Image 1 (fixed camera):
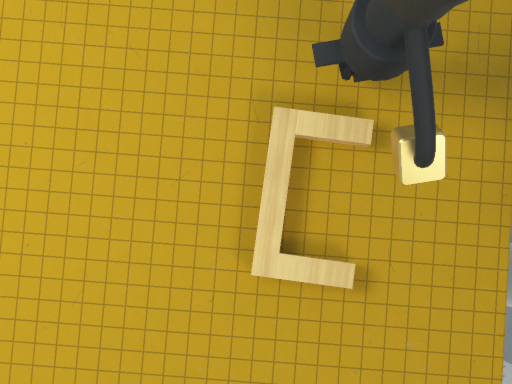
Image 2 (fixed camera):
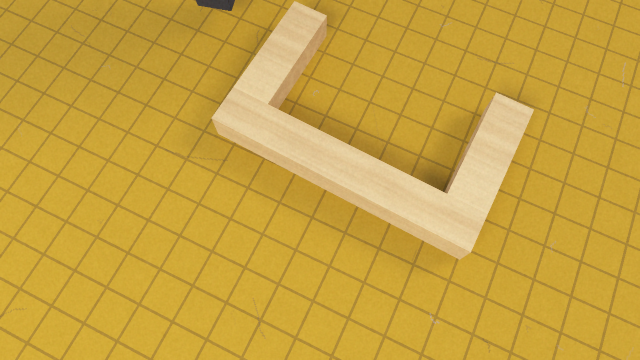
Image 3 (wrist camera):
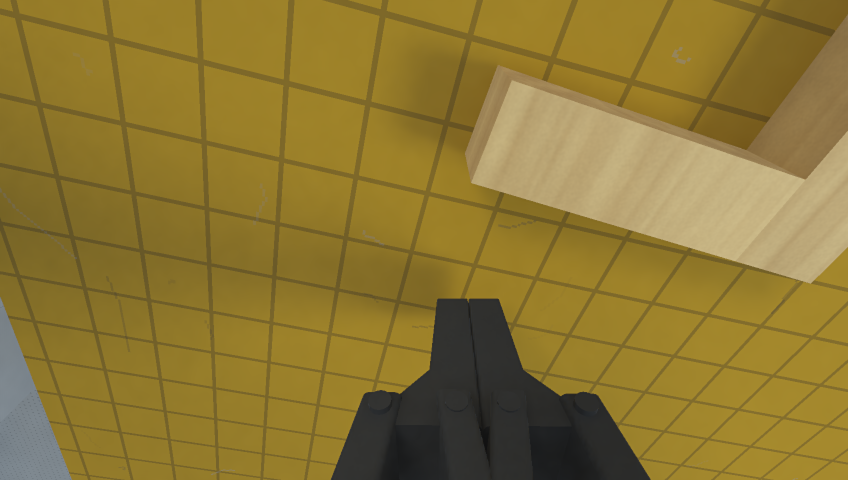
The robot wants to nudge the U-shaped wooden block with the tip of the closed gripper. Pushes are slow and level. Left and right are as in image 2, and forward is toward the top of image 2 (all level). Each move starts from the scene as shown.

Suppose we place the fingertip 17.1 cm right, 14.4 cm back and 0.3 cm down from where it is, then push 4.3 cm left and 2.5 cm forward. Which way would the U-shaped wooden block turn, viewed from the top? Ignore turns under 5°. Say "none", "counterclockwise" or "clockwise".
none

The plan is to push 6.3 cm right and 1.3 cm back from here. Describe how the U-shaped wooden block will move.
It slides, and turns clockwise by about 15° (seen from above).

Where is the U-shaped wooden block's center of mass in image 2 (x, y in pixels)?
[361, 139]

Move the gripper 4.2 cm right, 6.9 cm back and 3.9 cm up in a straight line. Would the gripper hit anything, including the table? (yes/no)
no

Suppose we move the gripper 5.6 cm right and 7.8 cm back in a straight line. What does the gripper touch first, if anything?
The U-shaped wooden block

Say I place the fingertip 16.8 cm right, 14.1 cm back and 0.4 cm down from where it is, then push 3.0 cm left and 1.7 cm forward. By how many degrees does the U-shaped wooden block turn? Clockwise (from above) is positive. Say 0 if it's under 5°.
0

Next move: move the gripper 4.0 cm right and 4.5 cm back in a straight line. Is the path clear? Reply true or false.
false

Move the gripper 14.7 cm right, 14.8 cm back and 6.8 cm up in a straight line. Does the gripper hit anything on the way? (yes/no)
no

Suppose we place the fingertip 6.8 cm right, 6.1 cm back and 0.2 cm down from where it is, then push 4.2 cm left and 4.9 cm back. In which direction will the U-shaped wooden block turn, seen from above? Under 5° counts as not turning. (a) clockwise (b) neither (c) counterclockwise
c

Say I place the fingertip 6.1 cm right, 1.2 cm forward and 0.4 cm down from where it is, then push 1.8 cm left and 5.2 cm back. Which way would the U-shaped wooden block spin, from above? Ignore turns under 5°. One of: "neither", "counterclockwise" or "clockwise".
counterclockwise
